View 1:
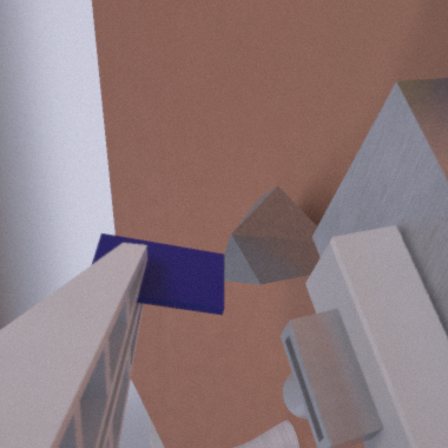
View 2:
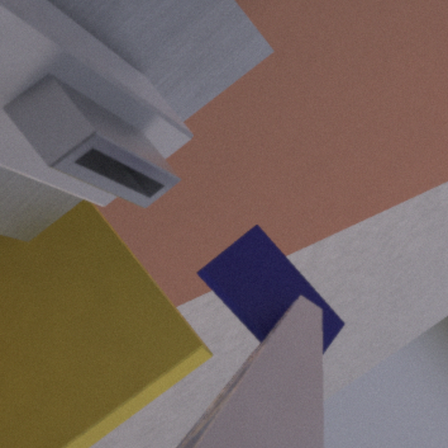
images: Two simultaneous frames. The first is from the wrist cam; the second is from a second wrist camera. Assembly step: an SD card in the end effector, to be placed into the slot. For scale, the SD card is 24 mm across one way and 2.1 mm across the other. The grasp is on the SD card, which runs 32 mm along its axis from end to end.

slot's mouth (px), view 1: (303, 387)
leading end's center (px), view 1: (223, 282)
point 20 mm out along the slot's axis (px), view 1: (223, 410)
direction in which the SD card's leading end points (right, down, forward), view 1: [0.94, 0.20, 0.28]
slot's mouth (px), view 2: (123, 175)
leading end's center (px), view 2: (228, 246)
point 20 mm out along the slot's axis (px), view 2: (188, 255)
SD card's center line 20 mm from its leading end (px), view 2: (288, 313)
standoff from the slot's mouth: 11.1 mm
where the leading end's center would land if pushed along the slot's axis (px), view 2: (198, 210)
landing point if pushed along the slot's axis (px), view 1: (264, 274)

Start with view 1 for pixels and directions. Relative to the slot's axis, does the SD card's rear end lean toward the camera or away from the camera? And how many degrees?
away, 6.2 deg

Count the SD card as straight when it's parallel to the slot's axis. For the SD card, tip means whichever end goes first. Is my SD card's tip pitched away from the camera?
No.

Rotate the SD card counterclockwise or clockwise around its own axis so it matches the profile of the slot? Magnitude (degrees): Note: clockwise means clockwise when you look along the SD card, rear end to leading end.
clockwise, 27.8 deg

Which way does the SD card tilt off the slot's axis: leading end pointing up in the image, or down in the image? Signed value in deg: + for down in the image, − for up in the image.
21.1

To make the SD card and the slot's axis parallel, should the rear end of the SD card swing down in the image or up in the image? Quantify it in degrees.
down, 21.1 deg

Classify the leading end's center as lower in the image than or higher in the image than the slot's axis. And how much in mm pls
higher, 29.2 mm

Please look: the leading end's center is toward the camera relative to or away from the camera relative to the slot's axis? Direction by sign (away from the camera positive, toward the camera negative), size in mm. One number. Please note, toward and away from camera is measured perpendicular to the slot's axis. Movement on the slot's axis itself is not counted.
10.6

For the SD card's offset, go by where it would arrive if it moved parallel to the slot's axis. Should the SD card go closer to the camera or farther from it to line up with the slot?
Closer

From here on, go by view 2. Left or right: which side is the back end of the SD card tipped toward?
Right

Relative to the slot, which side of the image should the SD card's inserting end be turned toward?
Right
